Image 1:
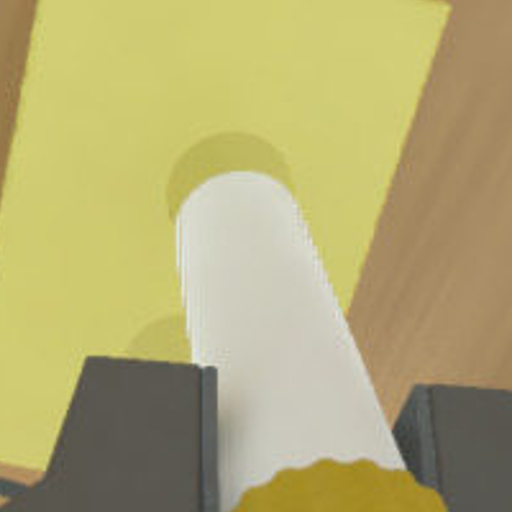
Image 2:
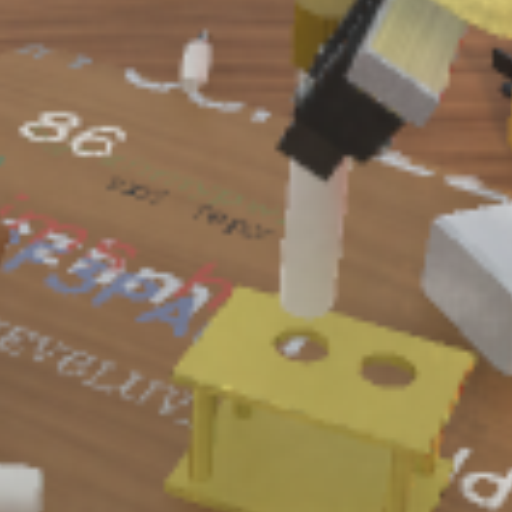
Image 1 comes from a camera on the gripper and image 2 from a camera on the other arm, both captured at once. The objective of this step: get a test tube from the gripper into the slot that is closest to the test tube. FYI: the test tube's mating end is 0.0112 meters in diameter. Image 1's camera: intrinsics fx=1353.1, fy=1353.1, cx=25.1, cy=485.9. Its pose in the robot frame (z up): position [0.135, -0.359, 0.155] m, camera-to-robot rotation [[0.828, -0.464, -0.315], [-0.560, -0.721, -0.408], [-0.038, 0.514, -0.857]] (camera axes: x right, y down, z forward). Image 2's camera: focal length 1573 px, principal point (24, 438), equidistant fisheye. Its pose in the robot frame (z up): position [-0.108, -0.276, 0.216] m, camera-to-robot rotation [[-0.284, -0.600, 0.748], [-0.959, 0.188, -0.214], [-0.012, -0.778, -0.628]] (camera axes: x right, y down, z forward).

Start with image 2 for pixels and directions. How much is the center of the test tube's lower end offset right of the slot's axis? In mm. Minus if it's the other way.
-0.2
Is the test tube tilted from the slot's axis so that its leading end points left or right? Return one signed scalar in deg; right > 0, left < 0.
0.2
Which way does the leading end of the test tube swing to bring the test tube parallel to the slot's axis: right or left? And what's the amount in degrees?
0.2° left
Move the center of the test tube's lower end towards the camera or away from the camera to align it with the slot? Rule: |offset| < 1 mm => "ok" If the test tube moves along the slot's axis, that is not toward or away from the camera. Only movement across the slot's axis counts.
ok
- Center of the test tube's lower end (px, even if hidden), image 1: (237, 230)
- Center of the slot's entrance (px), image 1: (229, 193)
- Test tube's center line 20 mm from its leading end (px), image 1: (263, 323)
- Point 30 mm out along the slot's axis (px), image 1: (265, 325)
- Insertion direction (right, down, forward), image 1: [0.04, -0.51, 0.86]
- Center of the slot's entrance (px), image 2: (302, 344)
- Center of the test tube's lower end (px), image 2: (305, 304)
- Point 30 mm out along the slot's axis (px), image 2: (316, 217)
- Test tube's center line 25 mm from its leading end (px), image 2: (316, 194)
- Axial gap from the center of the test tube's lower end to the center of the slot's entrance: 10.1 mm
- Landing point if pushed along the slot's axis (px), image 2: (301, 345)
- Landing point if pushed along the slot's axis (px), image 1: (226, 192)
